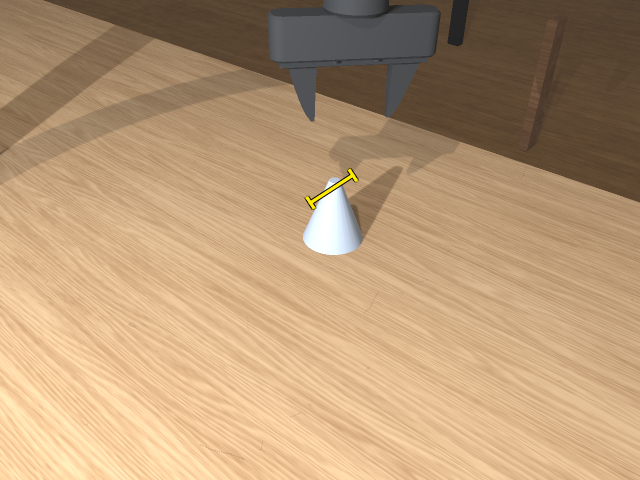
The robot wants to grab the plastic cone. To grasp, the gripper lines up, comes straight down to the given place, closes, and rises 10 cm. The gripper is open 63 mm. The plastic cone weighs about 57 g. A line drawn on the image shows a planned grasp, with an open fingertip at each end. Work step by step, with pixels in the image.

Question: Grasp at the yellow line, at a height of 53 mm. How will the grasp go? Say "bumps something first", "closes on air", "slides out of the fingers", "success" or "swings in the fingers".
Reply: Open fingertips: (310, 202) and (352, 175)
Way in: clear.
The fingers overlap it by 8 mm from their tips.
Width at the pads: 16 mm
Once gripped, the pads press on it about 20° from head-on.
Weight: about 57 g
Center of mass: (333, 220), 1 mm horizontally from the middle of where it's gripped
The pads can hold that.
Answer: success
